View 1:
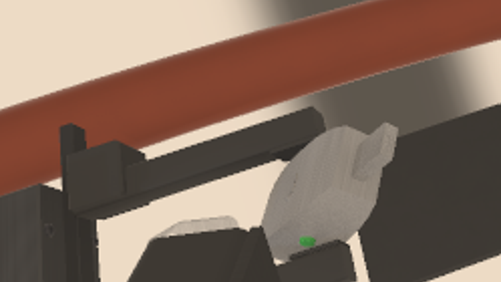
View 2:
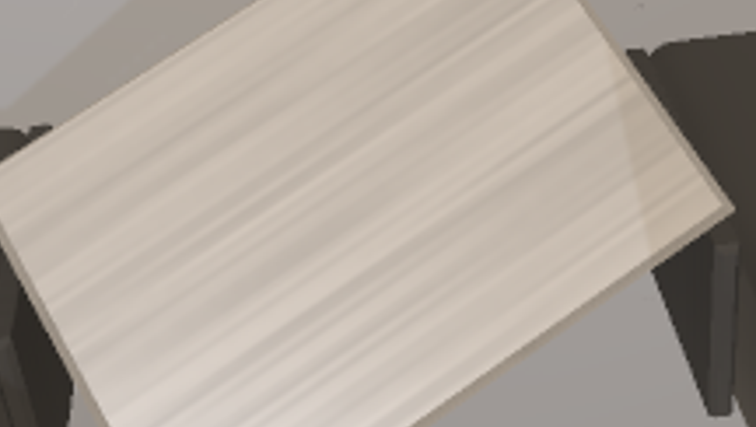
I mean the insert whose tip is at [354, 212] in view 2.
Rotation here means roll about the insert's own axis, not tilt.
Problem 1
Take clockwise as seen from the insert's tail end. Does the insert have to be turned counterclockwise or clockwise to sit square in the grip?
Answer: clockwise
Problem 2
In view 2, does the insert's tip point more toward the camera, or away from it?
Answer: away
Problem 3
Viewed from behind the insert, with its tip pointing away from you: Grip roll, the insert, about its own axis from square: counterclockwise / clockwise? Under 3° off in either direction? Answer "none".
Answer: counterclockwise
